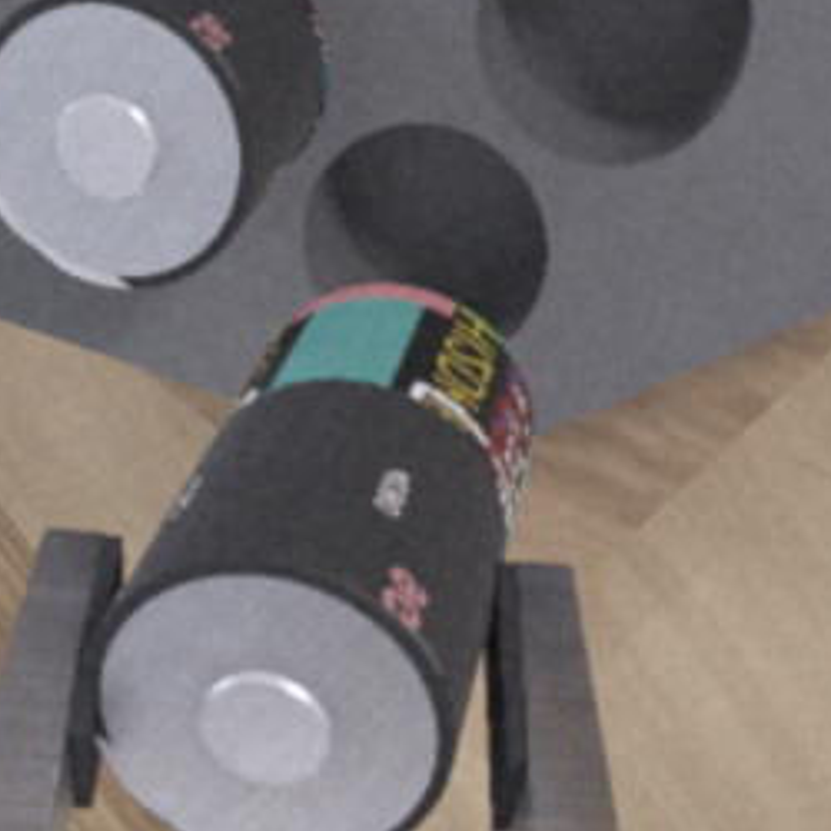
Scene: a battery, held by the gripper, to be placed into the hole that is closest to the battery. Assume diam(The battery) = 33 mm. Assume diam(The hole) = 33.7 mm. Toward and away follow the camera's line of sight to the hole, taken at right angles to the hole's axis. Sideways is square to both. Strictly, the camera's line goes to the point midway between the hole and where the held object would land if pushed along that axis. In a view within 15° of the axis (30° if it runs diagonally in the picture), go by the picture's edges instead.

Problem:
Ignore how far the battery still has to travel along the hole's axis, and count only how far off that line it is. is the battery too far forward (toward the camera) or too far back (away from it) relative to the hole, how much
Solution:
too far back, 4 mm
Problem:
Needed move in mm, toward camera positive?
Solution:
4 mm
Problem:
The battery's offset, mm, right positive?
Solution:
5 mm
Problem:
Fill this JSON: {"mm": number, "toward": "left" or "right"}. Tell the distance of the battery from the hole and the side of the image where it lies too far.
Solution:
{"mm": 5, "toward": "right"}
